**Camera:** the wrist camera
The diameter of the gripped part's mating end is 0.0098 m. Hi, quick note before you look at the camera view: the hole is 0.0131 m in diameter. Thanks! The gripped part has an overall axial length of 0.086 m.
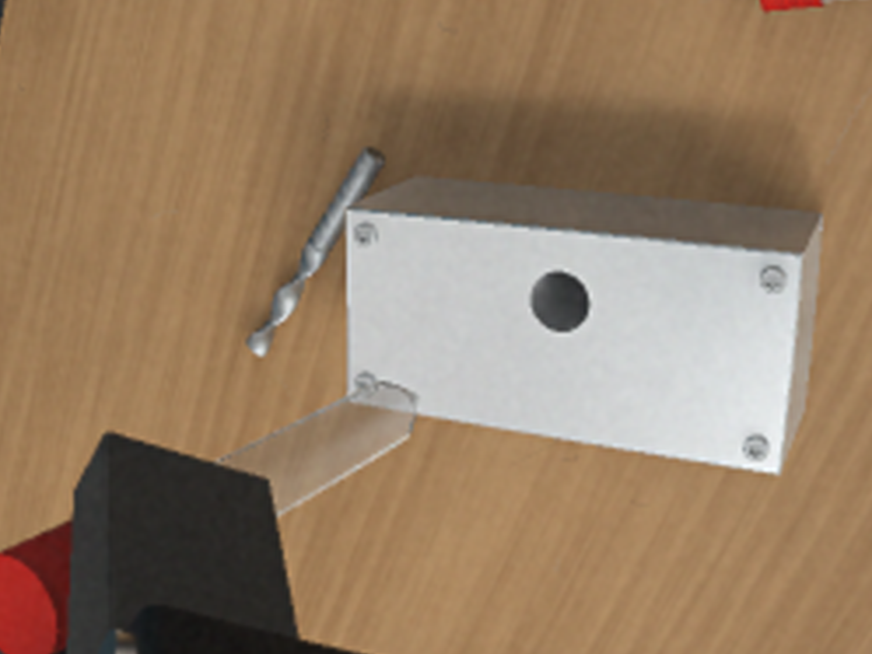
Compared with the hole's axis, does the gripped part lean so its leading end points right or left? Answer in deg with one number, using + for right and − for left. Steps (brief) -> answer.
Leading end at (412, 398)
50 mm back along its center line: (221, 502)
If it were straight, that would be at (238, 532)
The difference has a component of 19.4 px left
At about 7.39 px/mm, that's 19.4 / 7.39 = 2.6 mm
Its tail end leans asin(2.6 / 50) = 3° that way, so its leading end points right
=> 3
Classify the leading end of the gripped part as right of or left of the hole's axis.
right
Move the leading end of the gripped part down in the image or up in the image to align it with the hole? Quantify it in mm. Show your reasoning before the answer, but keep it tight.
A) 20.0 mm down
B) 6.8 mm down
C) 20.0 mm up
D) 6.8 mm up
Leading end at (412, 398), hole at (559, 302)
Gap along the axis ≈ 79.4 mm
Pushed straight in, it lands at (568, 271)
Its miss has a component of 31.6 px up in the image
Scale that way ≈ 4.64 px/mm
Offset = 31.6 / 4.64 = 6.8 mm
=> B
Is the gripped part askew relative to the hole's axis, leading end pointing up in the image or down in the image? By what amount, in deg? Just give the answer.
down, 4°
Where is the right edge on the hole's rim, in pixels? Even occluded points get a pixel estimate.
(589, 307)
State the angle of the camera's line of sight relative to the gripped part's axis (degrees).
31°
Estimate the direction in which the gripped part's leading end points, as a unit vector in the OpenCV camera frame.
[0.64, -0.16, 0.75]
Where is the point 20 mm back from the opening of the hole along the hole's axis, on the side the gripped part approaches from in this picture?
(528, 329)
